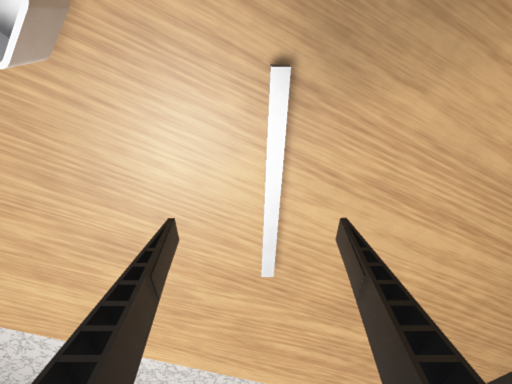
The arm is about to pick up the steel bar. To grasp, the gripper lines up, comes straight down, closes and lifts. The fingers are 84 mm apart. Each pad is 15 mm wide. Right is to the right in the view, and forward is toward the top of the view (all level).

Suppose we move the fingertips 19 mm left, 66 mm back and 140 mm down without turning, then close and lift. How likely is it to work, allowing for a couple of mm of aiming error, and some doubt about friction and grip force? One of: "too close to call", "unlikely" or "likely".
too close to call

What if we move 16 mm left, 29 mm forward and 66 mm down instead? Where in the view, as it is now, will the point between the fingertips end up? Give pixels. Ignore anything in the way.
[233, 130]

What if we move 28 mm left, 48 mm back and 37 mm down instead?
[218, 245]

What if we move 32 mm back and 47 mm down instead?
[257, 220]

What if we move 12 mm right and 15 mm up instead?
[282, 249]

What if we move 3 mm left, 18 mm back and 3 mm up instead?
[251, 257]

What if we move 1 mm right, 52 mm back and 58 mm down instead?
[257, 230]

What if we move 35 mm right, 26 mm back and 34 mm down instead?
[308, 224]

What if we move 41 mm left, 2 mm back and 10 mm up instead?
[176, 245]
